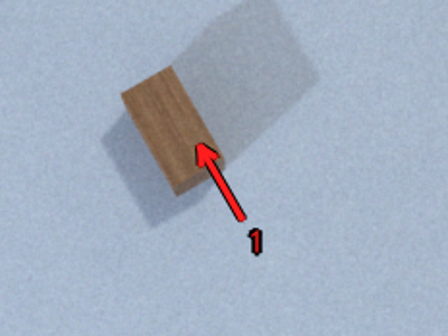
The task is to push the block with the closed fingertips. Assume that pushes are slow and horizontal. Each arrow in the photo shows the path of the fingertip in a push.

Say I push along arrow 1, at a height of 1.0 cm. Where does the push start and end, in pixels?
From (241, 218) to (200, 147)

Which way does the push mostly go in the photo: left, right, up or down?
up

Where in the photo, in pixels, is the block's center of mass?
(173, 133)

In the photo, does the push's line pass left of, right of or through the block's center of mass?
Right of it

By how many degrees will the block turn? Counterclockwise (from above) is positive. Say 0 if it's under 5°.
26
